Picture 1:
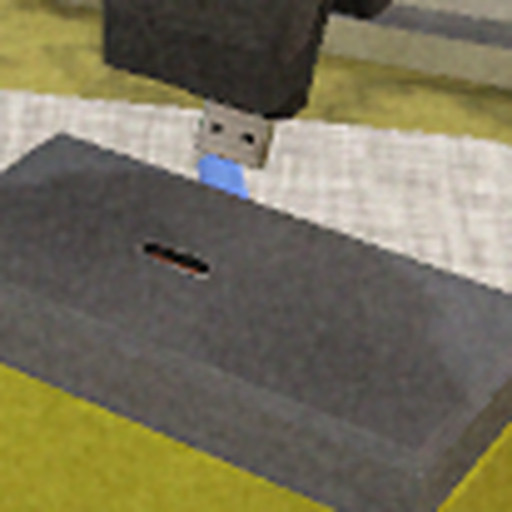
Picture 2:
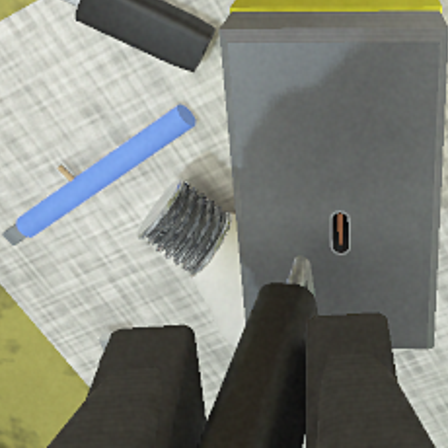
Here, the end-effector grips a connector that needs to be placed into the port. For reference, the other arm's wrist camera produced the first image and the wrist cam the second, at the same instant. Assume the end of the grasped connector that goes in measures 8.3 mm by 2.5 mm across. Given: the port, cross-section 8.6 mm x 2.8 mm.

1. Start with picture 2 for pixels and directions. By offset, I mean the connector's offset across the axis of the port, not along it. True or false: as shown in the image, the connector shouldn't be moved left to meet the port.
True
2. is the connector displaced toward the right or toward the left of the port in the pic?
toward the left
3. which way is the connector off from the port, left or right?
left
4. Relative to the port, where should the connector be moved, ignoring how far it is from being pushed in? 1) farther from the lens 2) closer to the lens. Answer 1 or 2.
1
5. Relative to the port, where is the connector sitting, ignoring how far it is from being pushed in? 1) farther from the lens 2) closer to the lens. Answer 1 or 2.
2
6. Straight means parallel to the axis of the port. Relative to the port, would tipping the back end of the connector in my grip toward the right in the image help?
Yes
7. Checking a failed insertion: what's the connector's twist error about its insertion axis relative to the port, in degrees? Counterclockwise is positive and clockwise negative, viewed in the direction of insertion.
6.0°
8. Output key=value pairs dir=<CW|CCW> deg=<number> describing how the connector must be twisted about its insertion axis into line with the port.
dir=CW deg=6.0
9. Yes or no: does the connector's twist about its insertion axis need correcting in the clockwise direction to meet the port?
Yes
